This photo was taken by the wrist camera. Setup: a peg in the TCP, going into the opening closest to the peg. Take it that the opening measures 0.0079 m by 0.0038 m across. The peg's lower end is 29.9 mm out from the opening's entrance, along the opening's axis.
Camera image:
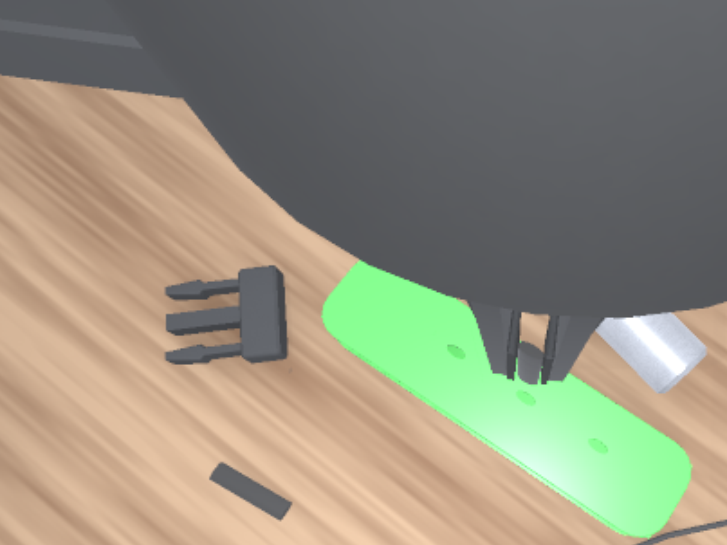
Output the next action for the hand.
Twist the peg 3 deg clockwise, as seen from its back end. Then slide it straight in.
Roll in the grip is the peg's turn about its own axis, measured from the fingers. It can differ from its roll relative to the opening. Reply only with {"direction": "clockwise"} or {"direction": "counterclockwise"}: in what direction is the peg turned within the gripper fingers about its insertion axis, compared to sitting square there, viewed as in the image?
{"direction": "clockwise"}
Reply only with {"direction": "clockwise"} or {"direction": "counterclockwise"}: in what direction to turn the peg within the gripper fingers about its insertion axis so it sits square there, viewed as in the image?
{"direction": "counterclockwise"}
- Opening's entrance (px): (526, 398)
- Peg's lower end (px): (527, 378)
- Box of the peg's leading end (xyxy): [517, 370, 538, 385]
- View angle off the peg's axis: 14 deg
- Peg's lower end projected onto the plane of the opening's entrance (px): (525, 398)
